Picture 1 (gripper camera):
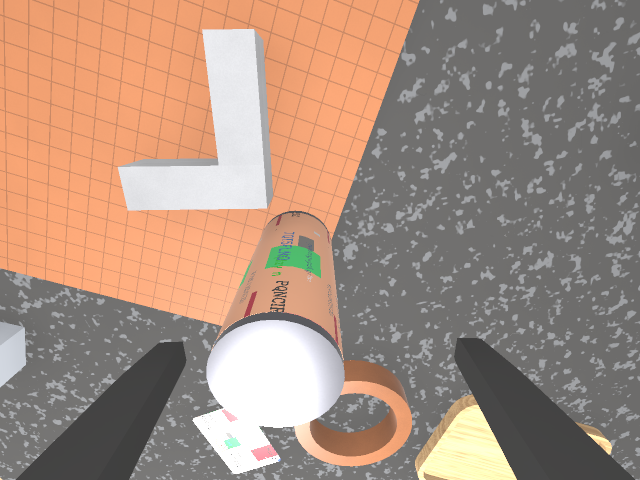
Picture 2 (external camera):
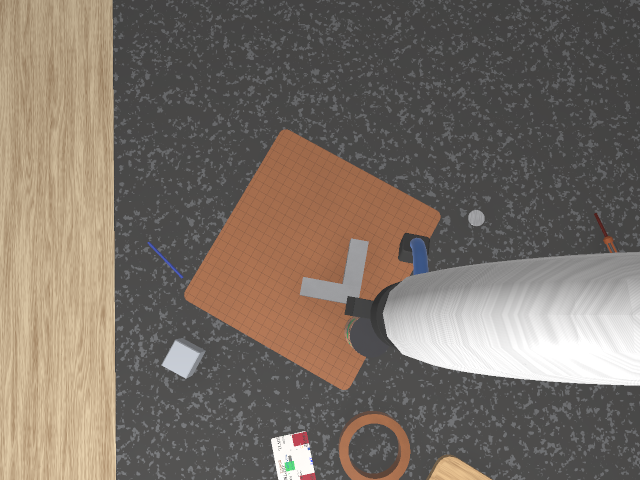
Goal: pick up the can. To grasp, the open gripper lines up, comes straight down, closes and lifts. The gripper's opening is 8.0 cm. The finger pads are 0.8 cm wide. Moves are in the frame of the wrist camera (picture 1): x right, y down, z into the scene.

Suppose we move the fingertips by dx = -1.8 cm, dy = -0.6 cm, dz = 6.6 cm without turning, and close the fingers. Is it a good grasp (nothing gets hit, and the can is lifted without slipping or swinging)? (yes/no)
yes

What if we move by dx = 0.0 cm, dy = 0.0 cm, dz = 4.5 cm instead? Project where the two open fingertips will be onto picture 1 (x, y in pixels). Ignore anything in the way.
(227, 316) and (413, 313)

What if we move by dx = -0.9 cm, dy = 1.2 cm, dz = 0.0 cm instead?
(154, 391) and (425, 387)

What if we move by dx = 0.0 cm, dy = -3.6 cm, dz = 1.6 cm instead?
(203, 231) and (437, 228)

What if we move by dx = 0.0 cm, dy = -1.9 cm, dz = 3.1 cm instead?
(217, 275) and (423, 273)
